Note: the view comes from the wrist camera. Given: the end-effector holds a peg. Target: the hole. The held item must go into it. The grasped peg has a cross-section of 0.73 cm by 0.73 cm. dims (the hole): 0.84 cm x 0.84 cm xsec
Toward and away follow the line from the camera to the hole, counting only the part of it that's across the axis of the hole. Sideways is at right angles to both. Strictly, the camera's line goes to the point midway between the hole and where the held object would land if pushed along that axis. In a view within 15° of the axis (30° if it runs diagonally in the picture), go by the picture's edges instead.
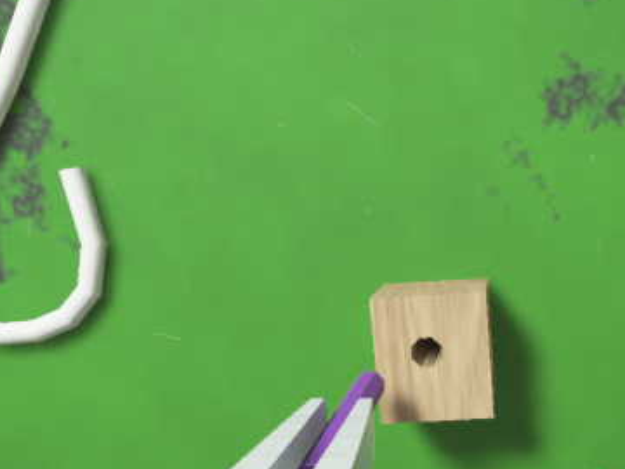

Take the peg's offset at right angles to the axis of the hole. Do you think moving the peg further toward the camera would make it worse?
No
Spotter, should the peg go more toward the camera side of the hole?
Yes
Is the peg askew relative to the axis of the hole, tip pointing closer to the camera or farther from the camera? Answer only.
Closer
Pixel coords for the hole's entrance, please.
(426, 352)
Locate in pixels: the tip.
(370, 384)
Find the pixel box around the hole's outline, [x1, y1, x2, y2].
[411, 337, 442, 367]
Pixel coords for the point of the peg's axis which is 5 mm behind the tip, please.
(366, 390)
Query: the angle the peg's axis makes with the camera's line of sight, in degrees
24°
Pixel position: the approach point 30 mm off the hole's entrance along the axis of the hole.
(414, 380)
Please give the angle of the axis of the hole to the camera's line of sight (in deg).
14°
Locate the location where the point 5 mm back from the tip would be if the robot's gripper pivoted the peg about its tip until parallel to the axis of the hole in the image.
(367, 389)
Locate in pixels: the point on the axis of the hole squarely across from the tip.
(422, 362)
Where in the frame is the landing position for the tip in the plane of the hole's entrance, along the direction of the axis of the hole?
(377, 373)
